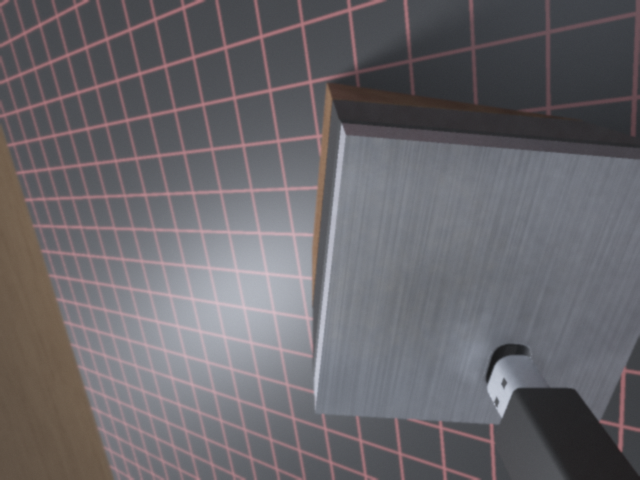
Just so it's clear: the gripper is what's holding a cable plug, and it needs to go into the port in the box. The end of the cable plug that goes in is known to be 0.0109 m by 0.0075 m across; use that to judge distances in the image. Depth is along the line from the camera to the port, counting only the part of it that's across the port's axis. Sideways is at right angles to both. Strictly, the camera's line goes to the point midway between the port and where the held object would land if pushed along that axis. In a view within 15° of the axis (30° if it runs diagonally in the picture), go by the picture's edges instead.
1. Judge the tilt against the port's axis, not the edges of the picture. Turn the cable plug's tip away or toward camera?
away
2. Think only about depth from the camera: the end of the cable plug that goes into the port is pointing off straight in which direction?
Toward the camera
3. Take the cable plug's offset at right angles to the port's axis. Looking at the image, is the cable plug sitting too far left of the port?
Yes
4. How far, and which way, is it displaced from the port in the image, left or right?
0.6 mm left
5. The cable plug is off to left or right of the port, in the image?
Left
